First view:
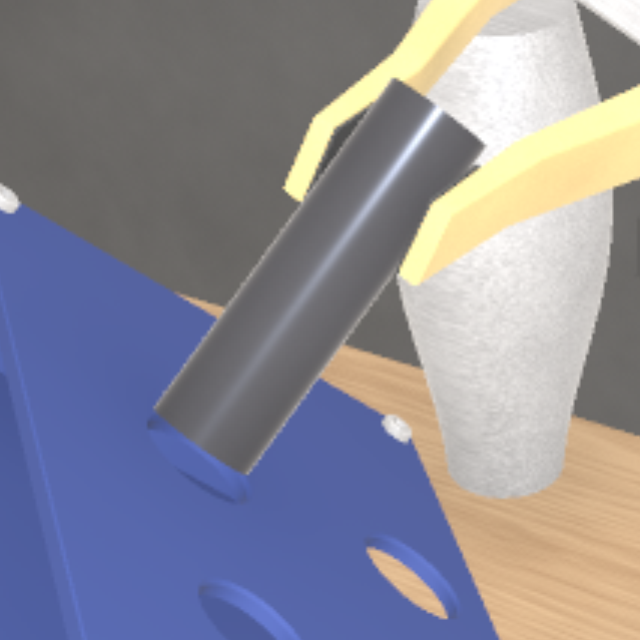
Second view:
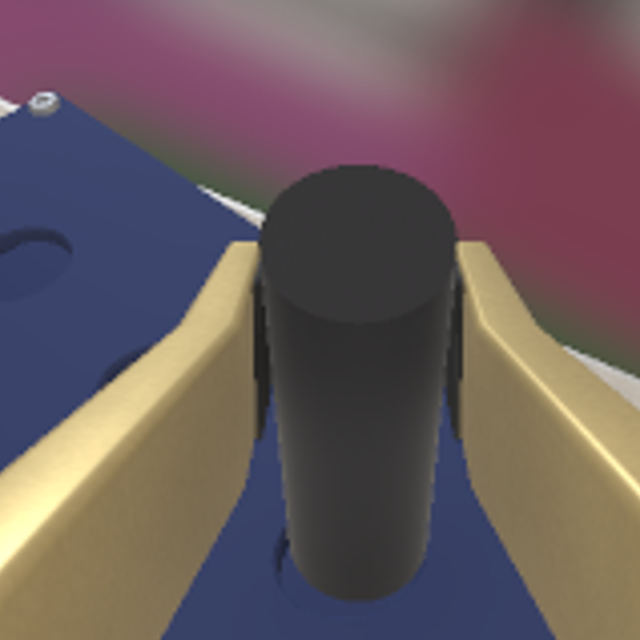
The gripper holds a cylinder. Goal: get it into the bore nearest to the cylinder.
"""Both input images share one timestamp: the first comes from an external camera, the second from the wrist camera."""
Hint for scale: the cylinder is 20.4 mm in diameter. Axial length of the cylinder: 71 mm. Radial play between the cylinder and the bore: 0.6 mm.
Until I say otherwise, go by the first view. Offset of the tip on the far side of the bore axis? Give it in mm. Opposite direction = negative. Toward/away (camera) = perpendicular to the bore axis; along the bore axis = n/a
-0.5
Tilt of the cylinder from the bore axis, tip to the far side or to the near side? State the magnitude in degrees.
Near side, 15°
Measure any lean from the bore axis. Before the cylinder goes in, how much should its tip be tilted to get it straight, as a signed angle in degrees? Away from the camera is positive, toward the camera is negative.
+15°
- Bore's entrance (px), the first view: (200, 458)
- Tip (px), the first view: (200, 441)
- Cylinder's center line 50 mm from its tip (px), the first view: (367, 211)
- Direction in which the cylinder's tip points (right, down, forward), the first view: [-0.59, 0.80, 0.07]
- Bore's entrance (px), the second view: (349, 553)
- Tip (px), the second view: (358, 535)
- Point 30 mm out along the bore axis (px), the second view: (320, 414)
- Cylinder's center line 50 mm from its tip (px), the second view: (358, 353)
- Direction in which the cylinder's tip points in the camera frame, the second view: [0.00, 0.59, 0.80]
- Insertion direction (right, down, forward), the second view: [0.12, 0.76, 0.64]
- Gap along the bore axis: 2.8 mm
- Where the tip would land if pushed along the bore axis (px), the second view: (360, 547)
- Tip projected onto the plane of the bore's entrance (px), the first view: (191, 452)
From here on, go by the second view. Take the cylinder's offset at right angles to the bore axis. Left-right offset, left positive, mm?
-1.8 mm
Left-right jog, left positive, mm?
1.8 mm
